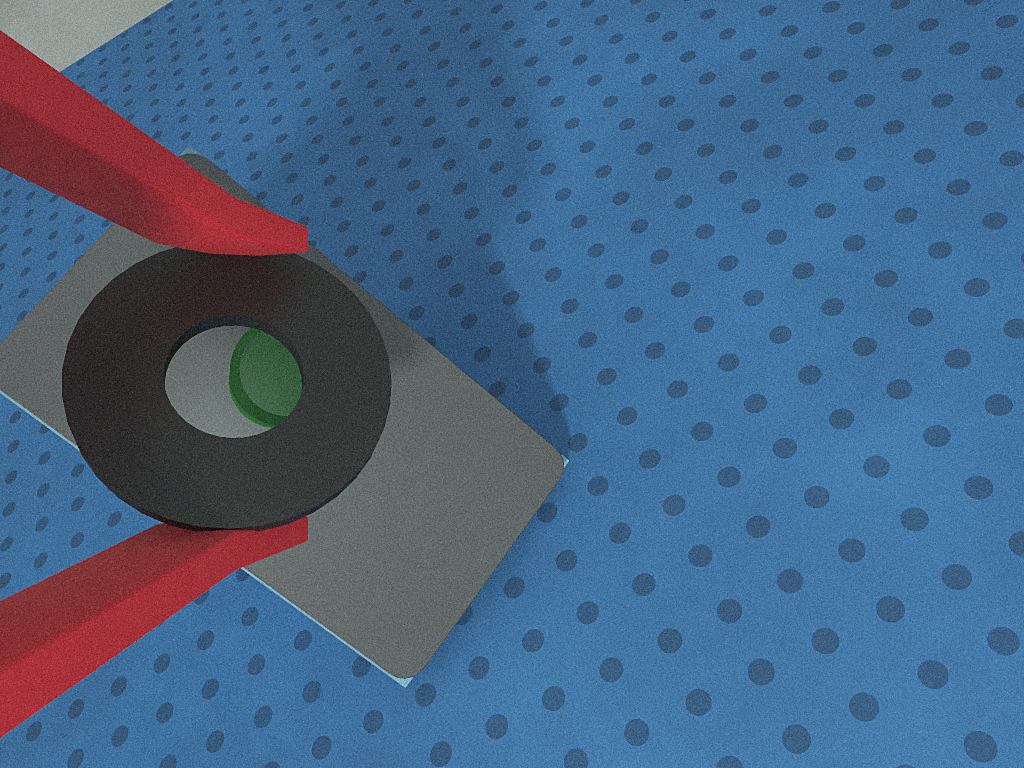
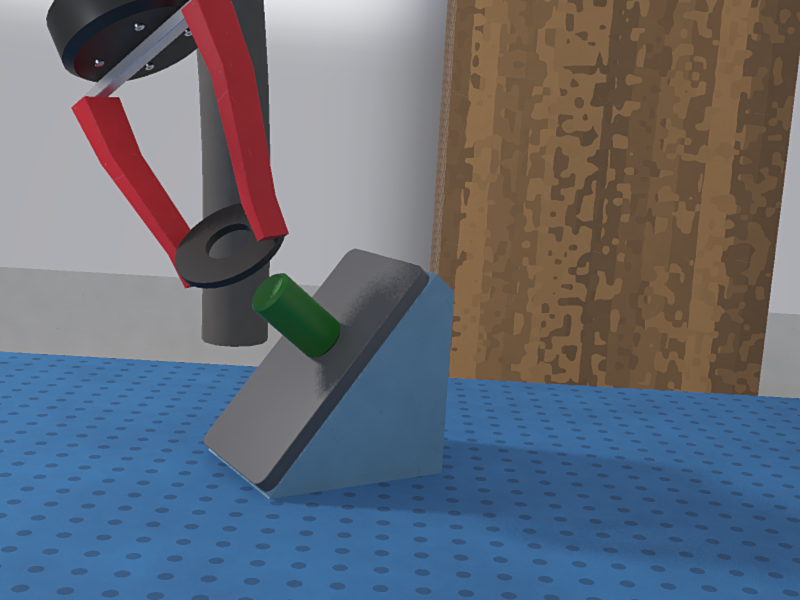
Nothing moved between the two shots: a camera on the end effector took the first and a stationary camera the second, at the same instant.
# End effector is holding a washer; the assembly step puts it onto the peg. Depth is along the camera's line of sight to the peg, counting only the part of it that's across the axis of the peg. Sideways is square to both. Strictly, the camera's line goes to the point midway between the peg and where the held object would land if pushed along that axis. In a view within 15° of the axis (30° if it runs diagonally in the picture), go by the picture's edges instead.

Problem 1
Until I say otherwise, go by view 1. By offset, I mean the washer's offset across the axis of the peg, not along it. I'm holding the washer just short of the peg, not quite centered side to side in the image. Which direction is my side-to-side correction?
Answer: Rightward.
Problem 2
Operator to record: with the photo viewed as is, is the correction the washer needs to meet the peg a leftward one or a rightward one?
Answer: Rightward
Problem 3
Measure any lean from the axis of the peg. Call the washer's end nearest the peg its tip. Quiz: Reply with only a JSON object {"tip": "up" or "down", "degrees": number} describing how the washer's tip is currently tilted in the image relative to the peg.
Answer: {"tip": "down", "degrees": 20}
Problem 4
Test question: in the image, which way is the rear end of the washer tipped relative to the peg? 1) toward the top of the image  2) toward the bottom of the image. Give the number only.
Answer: 1
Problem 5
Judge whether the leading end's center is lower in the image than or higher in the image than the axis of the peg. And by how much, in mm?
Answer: Lower, 4.9 mm
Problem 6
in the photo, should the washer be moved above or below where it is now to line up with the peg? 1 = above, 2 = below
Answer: 1
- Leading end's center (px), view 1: (234, 384)
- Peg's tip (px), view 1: (288, 369)
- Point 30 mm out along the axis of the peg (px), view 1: (298, 357)
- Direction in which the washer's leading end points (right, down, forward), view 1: [-0.28, 0.40, 0.87]
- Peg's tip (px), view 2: (267, 289)
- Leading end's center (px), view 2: (231, 247)
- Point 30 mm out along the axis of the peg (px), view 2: (225, 252)
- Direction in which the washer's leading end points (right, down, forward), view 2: [0.31, 0.68, 0.66]
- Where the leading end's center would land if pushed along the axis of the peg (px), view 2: (265, 277)
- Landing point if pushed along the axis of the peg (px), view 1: (233, 391)
